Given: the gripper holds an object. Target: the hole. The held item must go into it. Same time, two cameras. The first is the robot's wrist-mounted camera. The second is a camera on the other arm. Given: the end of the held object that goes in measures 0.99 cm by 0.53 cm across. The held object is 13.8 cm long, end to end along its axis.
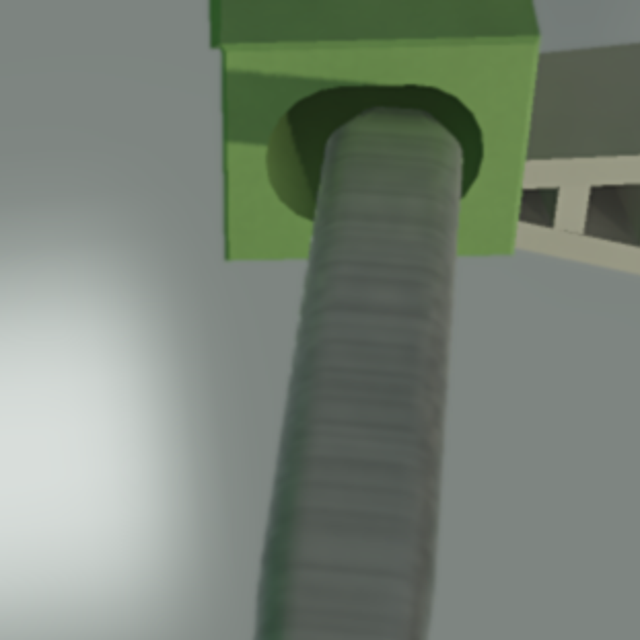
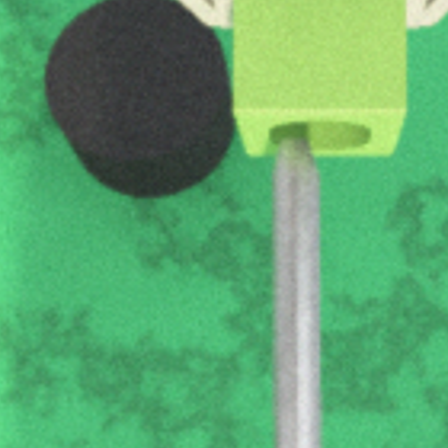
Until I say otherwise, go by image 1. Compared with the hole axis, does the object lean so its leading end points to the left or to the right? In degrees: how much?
7° right
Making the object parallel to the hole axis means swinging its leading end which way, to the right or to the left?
Left
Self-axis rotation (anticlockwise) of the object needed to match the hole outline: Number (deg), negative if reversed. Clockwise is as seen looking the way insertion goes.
2
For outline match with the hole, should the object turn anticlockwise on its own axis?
Yes
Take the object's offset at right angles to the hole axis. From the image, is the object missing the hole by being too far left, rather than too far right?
No
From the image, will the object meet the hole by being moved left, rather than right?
Yes
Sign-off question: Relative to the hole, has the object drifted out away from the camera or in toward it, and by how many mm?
In toward the camera, 3 mm
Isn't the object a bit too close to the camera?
Yes
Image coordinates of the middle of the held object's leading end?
x=396, y=128
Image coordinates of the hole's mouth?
x=374, y=157
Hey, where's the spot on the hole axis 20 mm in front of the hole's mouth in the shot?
x=389, y=314
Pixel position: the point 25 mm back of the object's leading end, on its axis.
x=373, y=332
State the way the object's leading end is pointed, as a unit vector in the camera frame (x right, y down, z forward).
[0.14, -0.75, 0.64]
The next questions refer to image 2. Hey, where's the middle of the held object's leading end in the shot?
x=294, y=141
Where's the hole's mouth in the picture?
x=319, y=136
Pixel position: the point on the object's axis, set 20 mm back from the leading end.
x=295, y=318
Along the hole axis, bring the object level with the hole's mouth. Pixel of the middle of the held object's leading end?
x=294, y=133
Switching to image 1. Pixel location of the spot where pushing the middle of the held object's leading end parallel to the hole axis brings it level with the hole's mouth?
x=395, y=121
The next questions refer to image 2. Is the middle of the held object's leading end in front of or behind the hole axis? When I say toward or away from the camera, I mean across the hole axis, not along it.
In front
